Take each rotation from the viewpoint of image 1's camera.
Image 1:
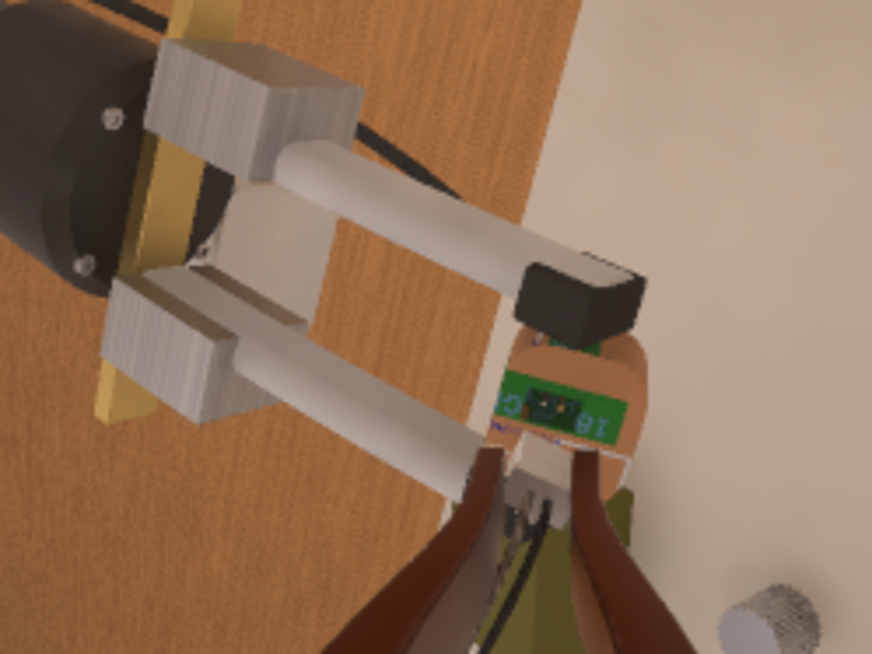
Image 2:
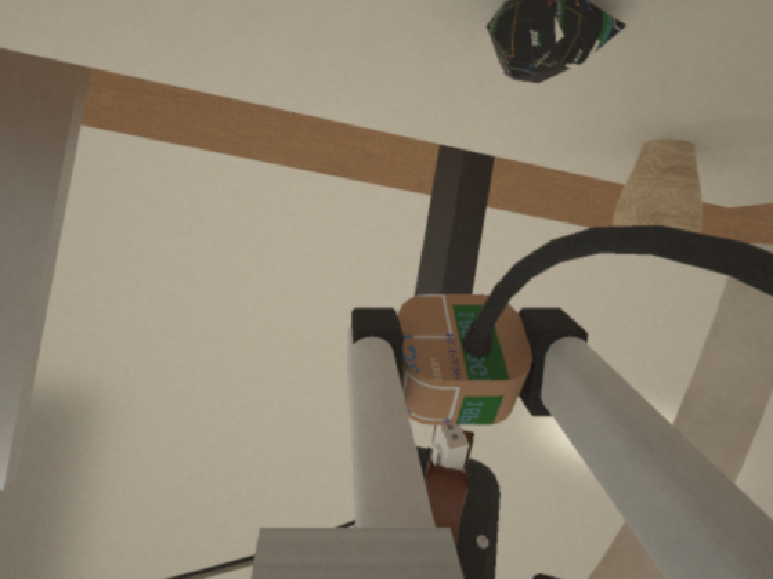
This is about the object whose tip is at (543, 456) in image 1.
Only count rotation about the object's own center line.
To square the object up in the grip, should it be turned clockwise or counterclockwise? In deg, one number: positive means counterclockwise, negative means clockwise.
28
